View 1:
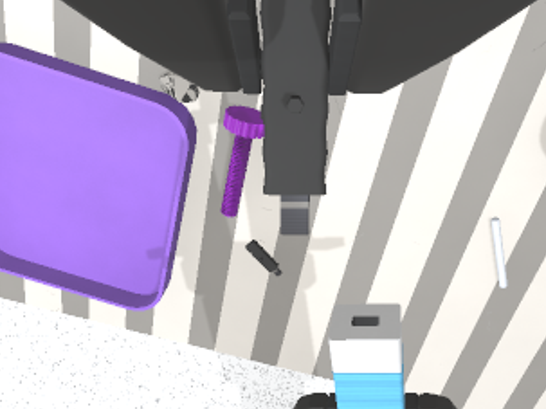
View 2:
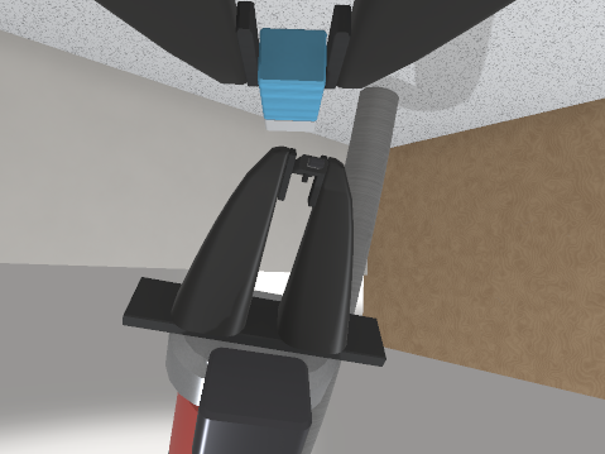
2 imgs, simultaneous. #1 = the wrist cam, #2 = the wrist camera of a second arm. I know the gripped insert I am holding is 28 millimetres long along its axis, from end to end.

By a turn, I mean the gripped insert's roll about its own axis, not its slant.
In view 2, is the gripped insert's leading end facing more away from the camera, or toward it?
toward
